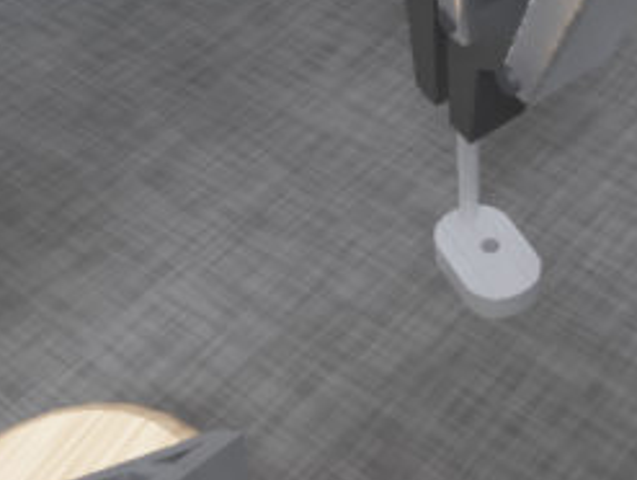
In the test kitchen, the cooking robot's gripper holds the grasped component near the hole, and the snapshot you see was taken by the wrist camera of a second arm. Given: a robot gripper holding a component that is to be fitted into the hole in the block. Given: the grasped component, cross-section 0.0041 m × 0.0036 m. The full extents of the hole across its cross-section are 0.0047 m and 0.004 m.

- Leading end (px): (468, 216)
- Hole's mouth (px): (490, 245)
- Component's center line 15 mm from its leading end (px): (468, 178)
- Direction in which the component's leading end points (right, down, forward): [-0.06, 0.55, 0.84]
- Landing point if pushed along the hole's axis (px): (469, 238)
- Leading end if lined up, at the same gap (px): (489, 224)
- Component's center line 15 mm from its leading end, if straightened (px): (466, 167)
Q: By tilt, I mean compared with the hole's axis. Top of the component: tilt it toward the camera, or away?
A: Away
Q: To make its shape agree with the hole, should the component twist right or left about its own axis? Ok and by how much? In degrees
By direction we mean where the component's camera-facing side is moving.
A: Unclear from this view: somewhere between 24° left and 19° right. I'd look again from closer, or from another side.
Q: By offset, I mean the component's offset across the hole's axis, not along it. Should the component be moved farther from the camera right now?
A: No
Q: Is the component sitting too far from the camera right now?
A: Yes
